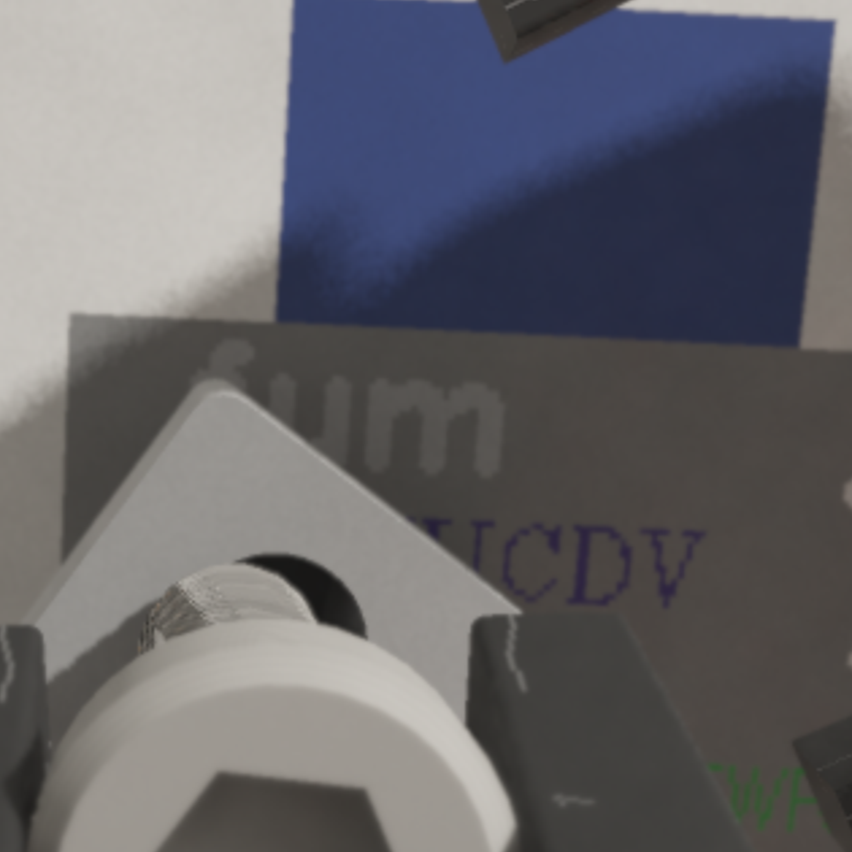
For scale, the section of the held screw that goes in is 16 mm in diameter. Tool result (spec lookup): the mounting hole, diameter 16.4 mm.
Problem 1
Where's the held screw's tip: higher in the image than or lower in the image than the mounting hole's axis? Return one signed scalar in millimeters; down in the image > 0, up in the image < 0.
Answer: 0.3
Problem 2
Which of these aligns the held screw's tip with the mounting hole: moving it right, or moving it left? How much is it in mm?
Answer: Right, 3.8 mm
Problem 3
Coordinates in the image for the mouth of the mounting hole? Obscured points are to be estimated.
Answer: (273, 646)
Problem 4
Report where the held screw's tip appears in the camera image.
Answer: (230, 652)
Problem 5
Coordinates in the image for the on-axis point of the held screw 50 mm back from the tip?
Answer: (252, 773)
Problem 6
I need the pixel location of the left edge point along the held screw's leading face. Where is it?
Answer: (147, 652)
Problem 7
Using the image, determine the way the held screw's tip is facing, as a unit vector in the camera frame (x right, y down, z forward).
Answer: [-0.01, -0.23, 0.97]
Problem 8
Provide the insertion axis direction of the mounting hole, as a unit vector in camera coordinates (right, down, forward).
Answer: [-0.01, -0.23, 0.97]
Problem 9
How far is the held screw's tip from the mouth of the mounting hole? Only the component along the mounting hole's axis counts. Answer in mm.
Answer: Hard to tell from nearly end-on: roughly 0 to 13 mm. A look from the side would help.
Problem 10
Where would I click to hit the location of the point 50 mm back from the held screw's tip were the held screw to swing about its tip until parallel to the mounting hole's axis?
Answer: (248, 775)
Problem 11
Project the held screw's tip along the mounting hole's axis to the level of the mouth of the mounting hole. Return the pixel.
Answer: (230, 649)
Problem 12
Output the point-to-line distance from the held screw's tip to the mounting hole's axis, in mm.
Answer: 3.8 mm
